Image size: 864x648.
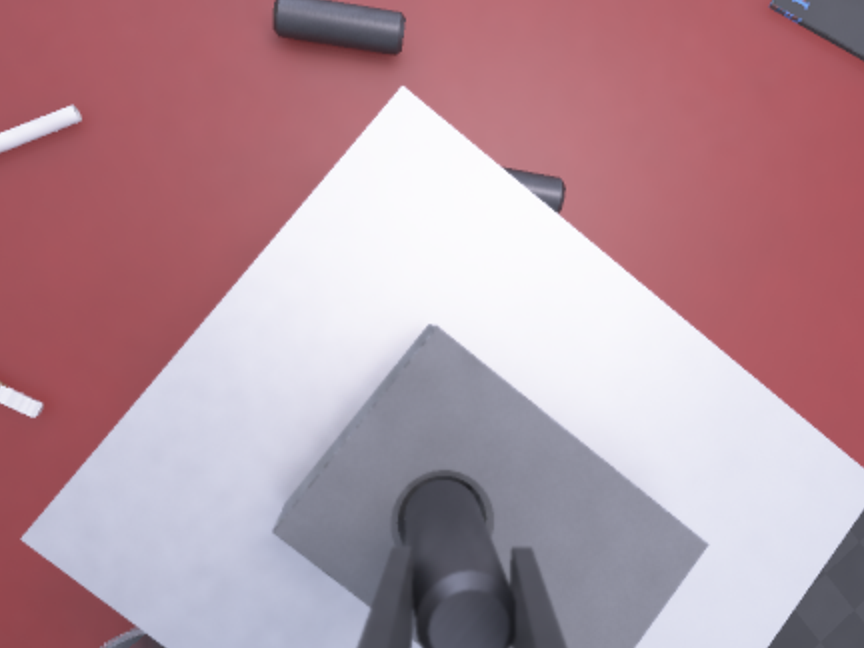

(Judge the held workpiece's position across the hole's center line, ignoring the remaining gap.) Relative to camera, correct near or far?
Far
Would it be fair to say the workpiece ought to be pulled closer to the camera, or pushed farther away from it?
pushed
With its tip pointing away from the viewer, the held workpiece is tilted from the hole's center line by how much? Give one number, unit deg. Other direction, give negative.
-5
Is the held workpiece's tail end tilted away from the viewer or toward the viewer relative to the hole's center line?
away
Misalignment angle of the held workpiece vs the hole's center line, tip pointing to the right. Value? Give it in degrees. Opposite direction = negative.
+2
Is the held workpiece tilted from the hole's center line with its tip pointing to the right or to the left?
right
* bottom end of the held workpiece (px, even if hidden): (441, 513)
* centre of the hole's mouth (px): (442, 522)
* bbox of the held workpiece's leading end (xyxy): [413, 485, 469, 541]
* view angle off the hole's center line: 16°
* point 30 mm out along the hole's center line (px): (458, 566)
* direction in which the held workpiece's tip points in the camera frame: [-0.11, -0.06, 0.99]
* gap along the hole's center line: 1 mm
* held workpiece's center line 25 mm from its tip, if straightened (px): (453, 547)
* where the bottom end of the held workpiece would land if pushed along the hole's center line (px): (441, 512)
